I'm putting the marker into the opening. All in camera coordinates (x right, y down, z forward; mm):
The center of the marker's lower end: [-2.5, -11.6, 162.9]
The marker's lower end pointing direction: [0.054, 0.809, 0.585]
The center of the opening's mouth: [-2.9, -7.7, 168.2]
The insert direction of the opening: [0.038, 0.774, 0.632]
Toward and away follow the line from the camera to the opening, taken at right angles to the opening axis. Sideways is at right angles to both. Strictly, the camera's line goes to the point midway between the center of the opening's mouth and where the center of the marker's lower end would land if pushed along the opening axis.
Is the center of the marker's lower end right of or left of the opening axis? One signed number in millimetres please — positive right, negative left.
0.5

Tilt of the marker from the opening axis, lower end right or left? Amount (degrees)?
1° right

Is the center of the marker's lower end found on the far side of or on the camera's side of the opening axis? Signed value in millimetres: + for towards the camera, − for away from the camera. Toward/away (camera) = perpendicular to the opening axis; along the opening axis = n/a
1.7

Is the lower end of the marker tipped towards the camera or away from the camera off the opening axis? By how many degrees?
3° towards
